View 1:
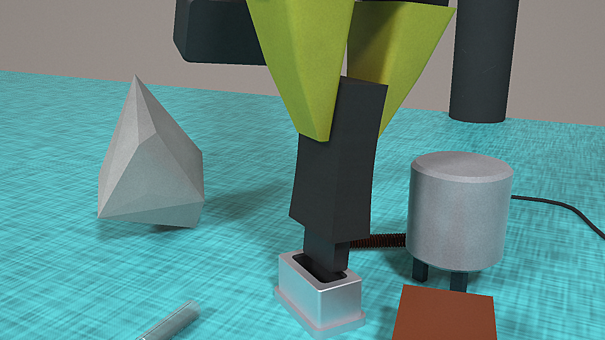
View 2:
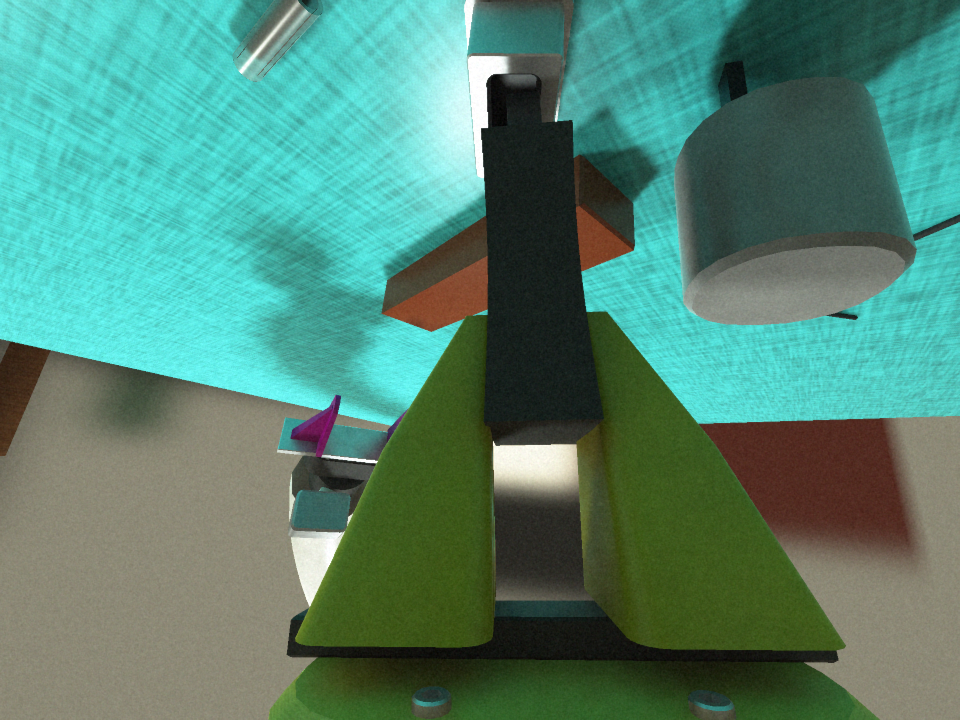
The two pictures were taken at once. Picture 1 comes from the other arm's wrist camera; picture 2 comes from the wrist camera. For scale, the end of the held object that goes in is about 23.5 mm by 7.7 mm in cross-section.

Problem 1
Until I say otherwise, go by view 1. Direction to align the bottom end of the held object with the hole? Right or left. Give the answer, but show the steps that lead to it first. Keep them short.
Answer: Tip at (324, 261), hole at (318, 266)
Gap along the axis ≈ 1.7 mm
Pushed straight in, it lands at (324, 264)
Its miss has a component of 5.4 px right
Scale that way ≈ 2.32 px/mm
Offset = 5.4 / 2.32 = 2.3 mm
Answer: Left
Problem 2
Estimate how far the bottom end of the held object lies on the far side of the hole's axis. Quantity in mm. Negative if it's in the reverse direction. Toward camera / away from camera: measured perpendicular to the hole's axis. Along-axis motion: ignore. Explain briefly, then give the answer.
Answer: View 1: tip at (324, 261), hole at (318, 266)
View 2: tip at (522, 132), hole at (512, 127)
Let g be the gap along the axis, d the offset away from view 1's camera, and s the offset to the right in view 1
s ≈ 2.3 mm
In view 1 it looks 2.1 mm out along the axis: 0.89 g + 0.46 d = 2.1
In view 2 it looks 1.1 mm out along the axis: 0.67 g - 0.65 d + 0.35 s = 1.1
Solving: g = 1.7 mm, d = 1.3 mm
Answer: 1.3
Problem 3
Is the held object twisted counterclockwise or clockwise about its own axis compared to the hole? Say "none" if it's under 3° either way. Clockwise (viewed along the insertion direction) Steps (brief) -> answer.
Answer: Across its tip, its midline runs from (317, 262) to (331, 260)
Matched to the hole, that would run from (316, 262) to (331, 260)
So it's rolled about 2° counterclockwise
Answer: none
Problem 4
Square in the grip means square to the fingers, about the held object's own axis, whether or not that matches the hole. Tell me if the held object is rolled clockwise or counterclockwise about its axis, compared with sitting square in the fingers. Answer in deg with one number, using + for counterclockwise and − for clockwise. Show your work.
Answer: Across its tip, its midline runs from (317, 262) to (331, 260)
Square in the fingers, that would run from (316, 262) to (331, 260)
So it's rolled about 2° counterclockwise
Answer: 2
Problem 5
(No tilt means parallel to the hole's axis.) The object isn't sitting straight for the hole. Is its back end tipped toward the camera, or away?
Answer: Away
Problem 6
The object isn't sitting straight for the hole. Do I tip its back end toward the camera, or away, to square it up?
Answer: Toward
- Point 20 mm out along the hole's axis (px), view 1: (319, 223)
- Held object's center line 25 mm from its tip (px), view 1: (329, 206)
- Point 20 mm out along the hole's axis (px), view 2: (508, 189)
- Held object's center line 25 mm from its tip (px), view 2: (526, 212)
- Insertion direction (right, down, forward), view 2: [0.08, -0.95, 0.31]
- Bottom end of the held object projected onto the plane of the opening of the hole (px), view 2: (522, 127)
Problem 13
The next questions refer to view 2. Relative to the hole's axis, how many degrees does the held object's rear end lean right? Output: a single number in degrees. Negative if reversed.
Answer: 5
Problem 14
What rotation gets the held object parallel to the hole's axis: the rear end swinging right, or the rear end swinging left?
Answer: Left
